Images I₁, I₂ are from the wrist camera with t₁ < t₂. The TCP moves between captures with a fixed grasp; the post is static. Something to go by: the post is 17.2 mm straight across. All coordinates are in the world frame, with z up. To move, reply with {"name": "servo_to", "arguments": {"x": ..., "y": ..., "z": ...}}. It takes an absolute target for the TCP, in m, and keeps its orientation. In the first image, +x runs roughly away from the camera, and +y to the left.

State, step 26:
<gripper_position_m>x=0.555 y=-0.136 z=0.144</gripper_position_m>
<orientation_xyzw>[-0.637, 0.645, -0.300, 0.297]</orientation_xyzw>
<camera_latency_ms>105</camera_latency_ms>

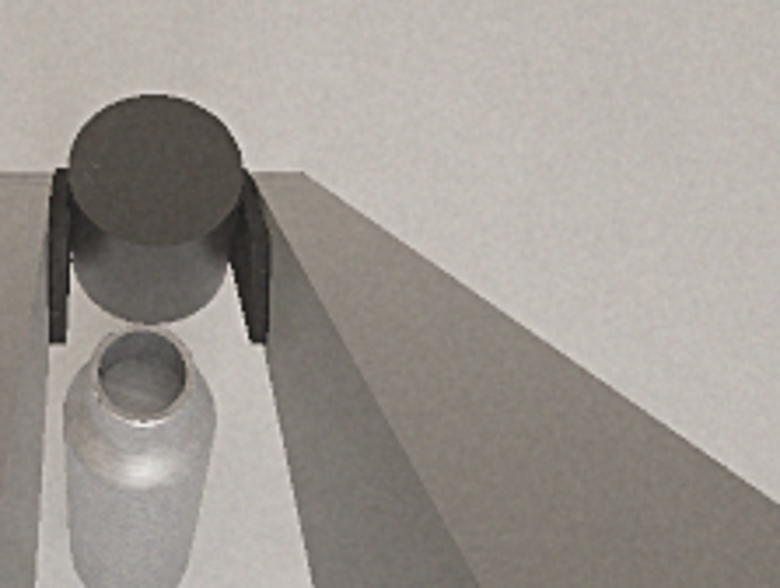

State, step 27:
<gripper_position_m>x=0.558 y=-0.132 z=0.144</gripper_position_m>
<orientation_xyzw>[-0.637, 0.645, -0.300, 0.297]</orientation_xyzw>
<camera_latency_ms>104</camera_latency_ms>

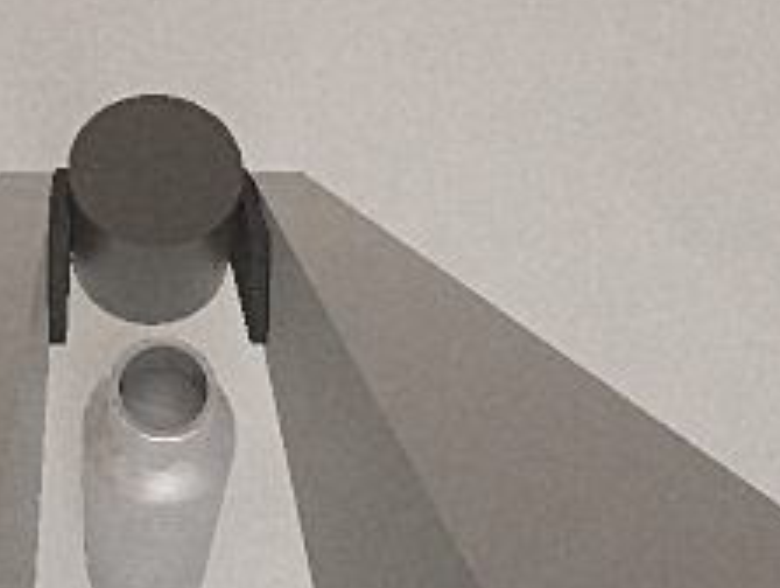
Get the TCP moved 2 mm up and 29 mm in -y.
{"name": "servo_to", "arguments": {"x": 0.558, "y": -0.161, "z": 0.146}}
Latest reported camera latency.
104 ms
